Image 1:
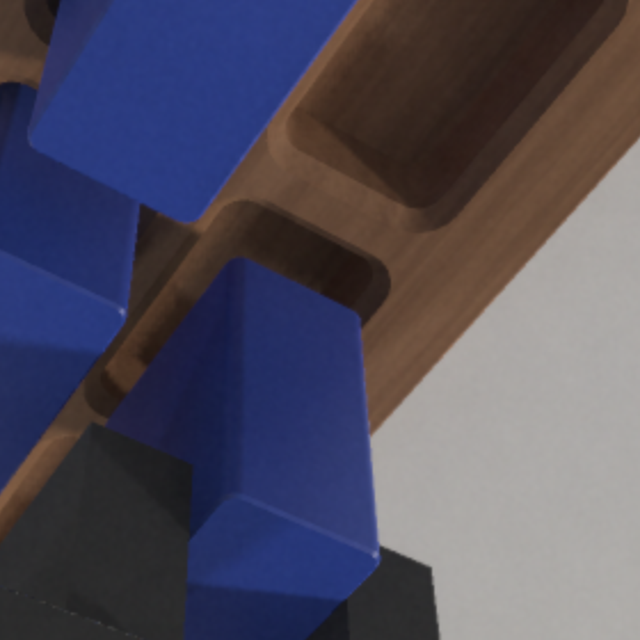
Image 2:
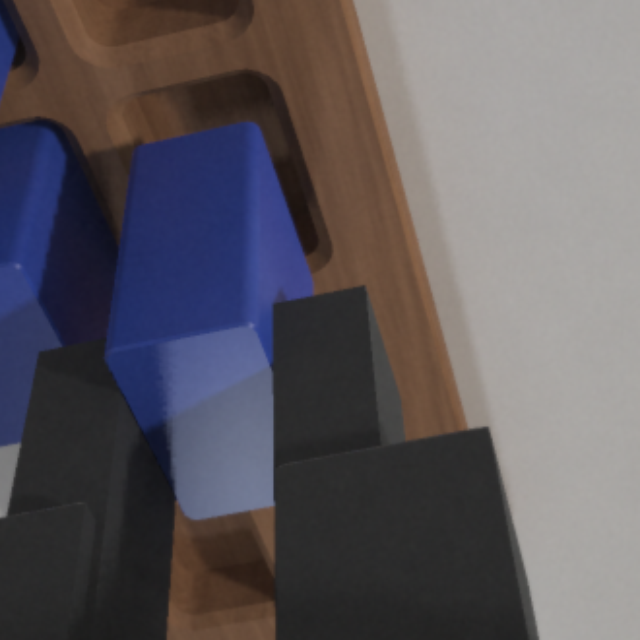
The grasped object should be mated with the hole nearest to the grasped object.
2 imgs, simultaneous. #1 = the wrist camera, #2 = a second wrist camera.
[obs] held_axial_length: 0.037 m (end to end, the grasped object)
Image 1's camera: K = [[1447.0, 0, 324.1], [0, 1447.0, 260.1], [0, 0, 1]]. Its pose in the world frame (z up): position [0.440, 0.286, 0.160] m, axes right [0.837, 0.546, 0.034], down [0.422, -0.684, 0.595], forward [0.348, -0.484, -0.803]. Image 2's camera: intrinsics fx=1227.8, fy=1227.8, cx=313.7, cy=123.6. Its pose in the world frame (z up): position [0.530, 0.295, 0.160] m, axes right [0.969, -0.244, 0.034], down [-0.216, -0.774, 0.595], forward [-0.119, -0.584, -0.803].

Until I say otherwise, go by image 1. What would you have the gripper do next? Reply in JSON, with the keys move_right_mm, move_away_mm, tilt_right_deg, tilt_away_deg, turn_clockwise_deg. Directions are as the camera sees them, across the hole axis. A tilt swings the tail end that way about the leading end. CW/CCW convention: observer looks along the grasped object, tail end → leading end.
{"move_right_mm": 0.4, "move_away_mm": -0.9, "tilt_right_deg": 0, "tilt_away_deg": 0, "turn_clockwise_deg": 0}

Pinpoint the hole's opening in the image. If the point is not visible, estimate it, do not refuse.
(233, 339)

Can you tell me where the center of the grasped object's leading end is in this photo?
(229, 373)

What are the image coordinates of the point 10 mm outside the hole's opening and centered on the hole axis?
(231, 395)

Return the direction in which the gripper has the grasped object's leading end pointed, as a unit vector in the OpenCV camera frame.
[-0.03, -0.59, 0.80]

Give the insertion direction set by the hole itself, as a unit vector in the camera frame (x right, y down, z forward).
[-0.03, -0.59, 0.80]

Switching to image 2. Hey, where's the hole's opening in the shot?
(224, 190)

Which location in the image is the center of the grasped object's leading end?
(226, 219)

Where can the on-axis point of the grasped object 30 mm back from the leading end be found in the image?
(220, 385)

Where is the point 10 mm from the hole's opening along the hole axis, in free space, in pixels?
(222, 237)

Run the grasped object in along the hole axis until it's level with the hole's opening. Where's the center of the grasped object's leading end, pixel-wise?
(227, 195)

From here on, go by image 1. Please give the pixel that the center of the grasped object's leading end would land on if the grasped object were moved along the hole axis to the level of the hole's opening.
(230, 345)
